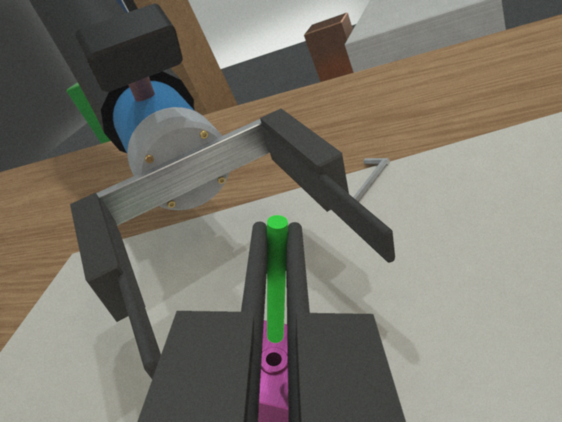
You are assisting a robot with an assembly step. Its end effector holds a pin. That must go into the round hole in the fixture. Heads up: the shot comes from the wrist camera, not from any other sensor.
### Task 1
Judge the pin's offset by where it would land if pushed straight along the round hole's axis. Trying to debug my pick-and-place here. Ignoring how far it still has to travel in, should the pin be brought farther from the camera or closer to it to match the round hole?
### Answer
Farther
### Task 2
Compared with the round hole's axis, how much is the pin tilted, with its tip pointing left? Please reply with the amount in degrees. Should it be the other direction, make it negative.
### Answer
1
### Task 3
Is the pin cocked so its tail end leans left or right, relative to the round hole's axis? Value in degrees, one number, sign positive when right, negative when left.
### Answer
1
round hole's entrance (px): (273, 359)
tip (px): (275, 335)
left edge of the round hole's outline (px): (265, 359)
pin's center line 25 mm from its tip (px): (276, 288)
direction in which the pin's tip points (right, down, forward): [-0.02, 0.78, 0.63]
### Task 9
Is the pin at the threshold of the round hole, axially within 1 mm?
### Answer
no
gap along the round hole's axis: 17.1 mm
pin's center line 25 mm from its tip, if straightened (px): (274, 288)
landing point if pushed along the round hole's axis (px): (275, 363)
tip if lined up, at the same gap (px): (273, 331)
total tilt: 1°
